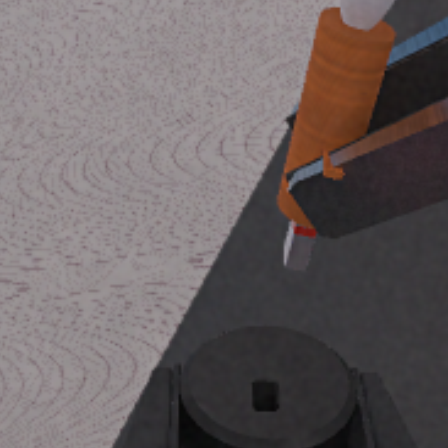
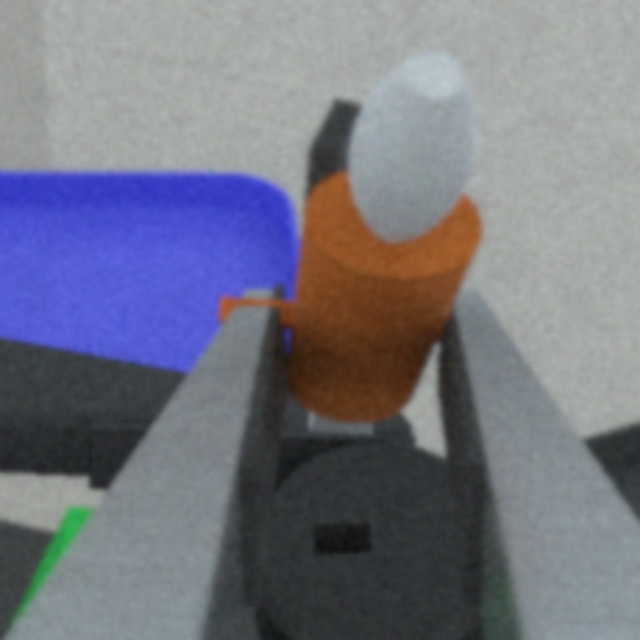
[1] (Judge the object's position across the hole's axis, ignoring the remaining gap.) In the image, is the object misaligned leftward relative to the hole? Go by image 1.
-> No
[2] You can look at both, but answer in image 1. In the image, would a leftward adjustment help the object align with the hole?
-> Yes
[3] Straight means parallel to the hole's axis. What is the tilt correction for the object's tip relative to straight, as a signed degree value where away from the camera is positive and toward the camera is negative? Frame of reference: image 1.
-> +7.6°
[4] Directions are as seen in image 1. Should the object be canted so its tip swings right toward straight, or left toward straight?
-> Right
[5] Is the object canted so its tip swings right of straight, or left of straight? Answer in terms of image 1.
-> Left
